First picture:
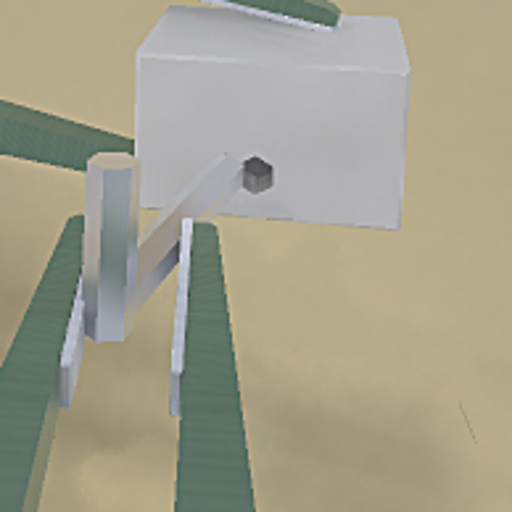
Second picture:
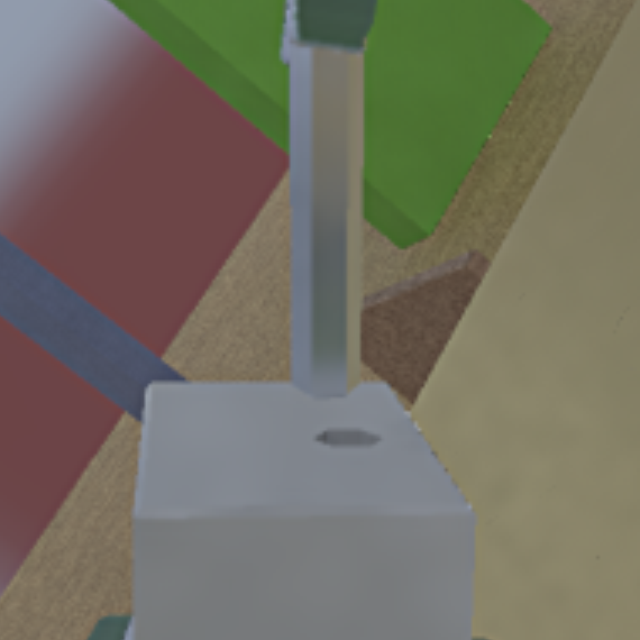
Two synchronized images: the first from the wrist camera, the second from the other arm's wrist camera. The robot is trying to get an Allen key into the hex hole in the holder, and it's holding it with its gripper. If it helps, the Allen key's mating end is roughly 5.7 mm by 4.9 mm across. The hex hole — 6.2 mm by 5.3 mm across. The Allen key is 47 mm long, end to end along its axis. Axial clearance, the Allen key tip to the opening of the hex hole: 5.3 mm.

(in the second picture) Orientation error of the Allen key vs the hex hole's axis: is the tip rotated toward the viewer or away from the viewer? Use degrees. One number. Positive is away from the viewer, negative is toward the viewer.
11
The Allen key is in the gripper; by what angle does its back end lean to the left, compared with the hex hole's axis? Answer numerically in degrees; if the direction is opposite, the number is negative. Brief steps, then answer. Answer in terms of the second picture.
Tip at (326, 387)
20 mm back along its center line: (326, 150)
If it were straight, that would be at (331, 143)
The difference has a component of 3.7 px to the left
At about 12.7 px/mm, that's 3.7 / 12.7 = 0.3 mm
Its back end leans asin(0.3 / 20) = 1° that way, so its tip points to the right
Final answer: 1
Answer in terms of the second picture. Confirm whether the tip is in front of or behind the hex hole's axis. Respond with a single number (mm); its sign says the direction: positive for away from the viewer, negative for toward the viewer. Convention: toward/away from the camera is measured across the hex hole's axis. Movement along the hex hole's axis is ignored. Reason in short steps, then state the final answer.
The second picture: tip at (326, 387), hex hole at (348, 438)
The first picture: tip at (227, 171), hex hole at (255, 175)
Let g be the gap along the axis, d the offset away from the second picture's camera, and s the offset to the right in the second picture
s ≈ -1.9 mm
In the second picture it looks 4.1 mm out along the axis: 0.96 g + 0.27 d = 4.1
In the first picture it looks -3.9 mm across the axis (right is positive): 1.0 d + 0.03 s = -3.9
Solving: g = 5.4 mm, d = -3.8 mm
Final answer: -3.8
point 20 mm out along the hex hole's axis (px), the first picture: (243, 232)
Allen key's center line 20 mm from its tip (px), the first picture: (183, 220)
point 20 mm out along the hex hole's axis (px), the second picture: (353, 205)
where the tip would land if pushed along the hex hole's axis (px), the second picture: (324, 450)
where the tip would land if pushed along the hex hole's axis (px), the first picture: (231, 158)
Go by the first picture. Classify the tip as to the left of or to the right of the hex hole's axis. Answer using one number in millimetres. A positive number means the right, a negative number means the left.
-4.0
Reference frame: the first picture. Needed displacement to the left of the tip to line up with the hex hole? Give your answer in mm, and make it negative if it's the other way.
-4.0
